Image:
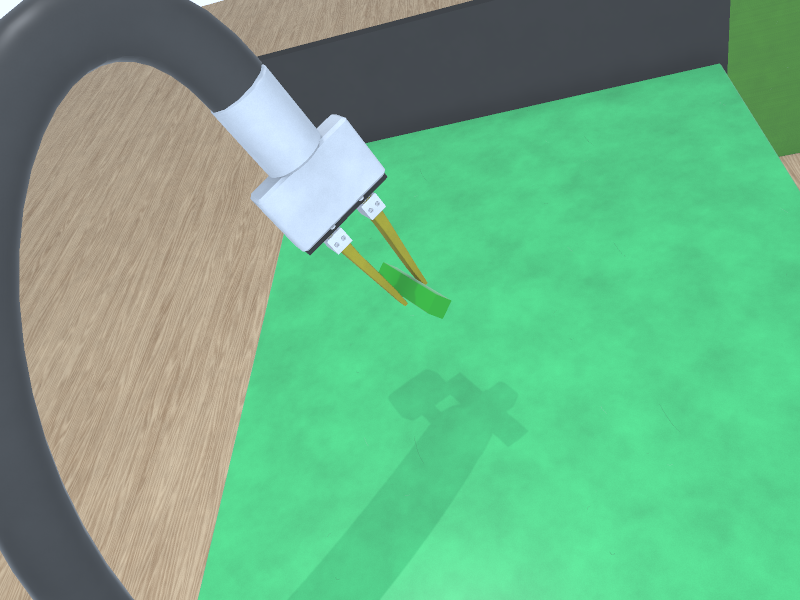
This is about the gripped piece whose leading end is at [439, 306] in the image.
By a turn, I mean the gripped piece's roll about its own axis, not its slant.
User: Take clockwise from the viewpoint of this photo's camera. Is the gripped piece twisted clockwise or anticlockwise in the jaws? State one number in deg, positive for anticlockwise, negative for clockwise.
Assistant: 23
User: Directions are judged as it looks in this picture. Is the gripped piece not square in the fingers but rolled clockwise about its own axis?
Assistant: no
